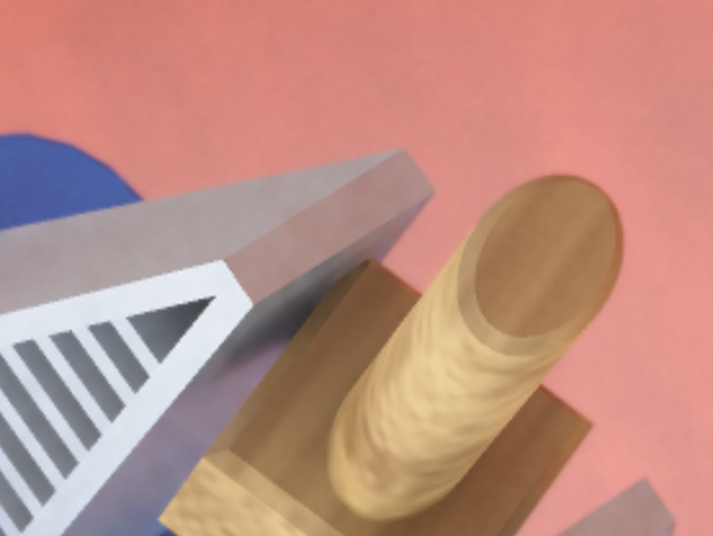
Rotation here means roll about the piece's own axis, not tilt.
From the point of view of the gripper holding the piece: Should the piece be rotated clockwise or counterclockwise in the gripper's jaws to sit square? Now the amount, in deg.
counterclockwise, 18°
